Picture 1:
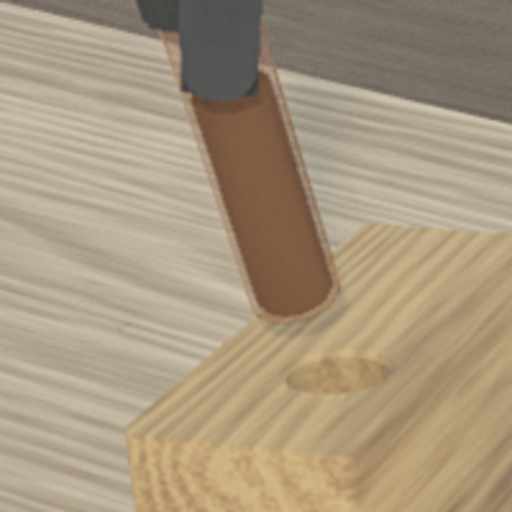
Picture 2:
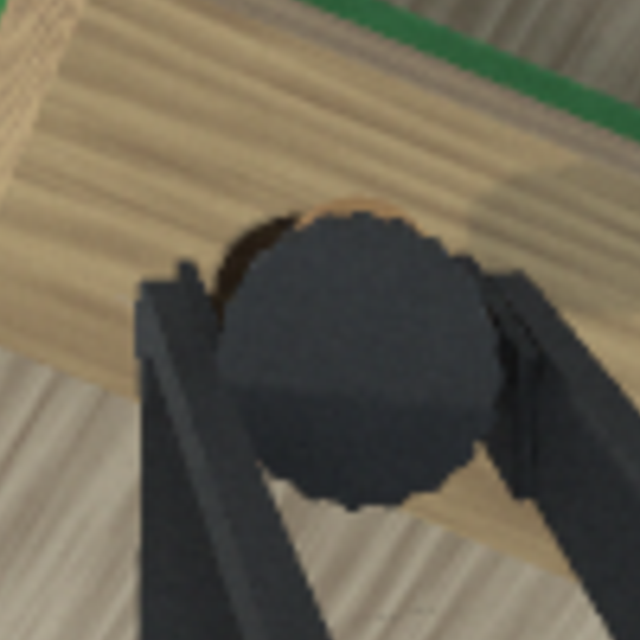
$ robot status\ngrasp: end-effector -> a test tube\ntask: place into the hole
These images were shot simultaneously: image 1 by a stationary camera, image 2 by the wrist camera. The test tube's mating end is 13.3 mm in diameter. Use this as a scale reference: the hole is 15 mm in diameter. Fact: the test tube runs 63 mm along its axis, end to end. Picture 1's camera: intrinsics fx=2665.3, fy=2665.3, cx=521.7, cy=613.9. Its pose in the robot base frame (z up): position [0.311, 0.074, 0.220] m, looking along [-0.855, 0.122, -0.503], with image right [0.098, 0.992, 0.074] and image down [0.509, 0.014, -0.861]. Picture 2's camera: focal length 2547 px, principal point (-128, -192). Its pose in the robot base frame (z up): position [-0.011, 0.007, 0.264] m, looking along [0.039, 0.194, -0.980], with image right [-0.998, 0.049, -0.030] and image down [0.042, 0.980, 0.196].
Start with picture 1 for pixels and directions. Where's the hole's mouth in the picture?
(337, 371)
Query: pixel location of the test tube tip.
(297, 300)
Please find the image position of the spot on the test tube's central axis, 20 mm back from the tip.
(260, 182)
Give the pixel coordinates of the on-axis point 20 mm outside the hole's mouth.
(325, 239)
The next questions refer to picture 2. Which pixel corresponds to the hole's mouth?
(299, 302)
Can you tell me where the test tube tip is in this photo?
(359, 276)
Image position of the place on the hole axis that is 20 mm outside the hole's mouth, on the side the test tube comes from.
(348, 370)
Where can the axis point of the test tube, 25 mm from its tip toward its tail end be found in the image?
(358, 305)
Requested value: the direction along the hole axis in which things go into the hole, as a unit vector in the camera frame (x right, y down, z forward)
[-0.02, -0.07, 1.00]
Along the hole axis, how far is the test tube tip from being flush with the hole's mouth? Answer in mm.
10.1 mm
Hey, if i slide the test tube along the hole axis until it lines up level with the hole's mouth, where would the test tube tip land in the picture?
(334, 246)
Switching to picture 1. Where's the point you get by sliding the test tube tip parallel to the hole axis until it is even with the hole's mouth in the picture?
(303, 365)
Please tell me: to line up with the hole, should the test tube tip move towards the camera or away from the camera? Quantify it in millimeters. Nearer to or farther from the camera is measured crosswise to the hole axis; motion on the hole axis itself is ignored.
towards, 3.2 mm
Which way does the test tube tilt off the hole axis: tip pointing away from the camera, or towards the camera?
away
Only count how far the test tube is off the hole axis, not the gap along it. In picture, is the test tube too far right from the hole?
No
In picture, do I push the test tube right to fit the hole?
Yes
